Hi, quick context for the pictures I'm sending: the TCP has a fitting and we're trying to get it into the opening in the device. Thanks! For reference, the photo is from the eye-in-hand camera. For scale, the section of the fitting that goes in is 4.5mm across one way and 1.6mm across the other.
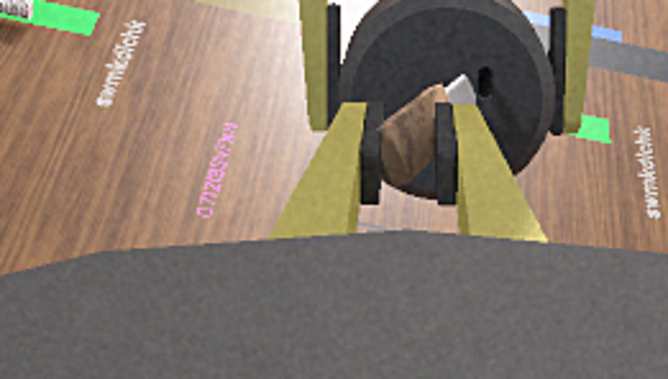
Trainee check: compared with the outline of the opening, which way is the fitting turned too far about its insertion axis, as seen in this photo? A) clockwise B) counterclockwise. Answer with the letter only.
B

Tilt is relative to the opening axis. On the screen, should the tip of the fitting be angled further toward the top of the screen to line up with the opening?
Yes

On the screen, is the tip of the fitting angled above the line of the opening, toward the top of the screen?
No

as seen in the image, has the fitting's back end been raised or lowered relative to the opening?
it's been raised.

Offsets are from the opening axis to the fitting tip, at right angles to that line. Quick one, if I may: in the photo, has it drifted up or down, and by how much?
Up, 1.8 mm

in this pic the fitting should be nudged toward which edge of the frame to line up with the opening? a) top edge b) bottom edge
b

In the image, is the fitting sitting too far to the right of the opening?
No

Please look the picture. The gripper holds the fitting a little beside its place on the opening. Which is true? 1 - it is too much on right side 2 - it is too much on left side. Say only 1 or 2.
2

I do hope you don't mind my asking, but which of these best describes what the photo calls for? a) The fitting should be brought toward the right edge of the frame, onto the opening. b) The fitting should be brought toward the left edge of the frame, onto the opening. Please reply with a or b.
a

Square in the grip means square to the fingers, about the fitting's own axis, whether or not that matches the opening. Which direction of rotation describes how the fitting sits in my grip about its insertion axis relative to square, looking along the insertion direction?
Counterclockwise

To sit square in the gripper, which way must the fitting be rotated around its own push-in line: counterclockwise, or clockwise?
It must be rotated clockwise, by 25.5 degrees.

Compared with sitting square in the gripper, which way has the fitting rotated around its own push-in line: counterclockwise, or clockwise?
It has rotated counterclockwise, by 25.5 degrees.

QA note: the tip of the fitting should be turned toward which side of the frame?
Left

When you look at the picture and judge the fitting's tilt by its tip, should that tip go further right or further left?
The tip should go further left.

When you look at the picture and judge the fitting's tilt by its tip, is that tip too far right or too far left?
The tip is too far right.
